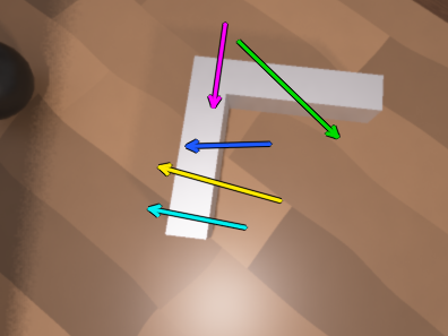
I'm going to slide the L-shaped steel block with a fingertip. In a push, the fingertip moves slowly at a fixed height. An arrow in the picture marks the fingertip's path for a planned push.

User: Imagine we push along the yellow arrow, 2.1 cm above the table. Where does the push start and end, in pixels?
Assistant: From (280, 200) to (160, 167)

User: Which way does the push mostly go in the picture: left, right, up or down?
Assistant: left

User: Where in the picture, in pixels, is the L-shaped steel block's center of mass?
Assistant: (250, 121)

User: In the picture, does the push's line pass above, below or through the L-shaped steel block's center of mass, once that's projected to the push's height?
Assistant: Below it

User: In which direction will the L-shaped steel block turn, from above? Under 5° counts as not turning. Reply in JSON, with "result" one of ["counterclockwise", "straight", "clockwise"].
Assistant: {"result": "clockwise"}
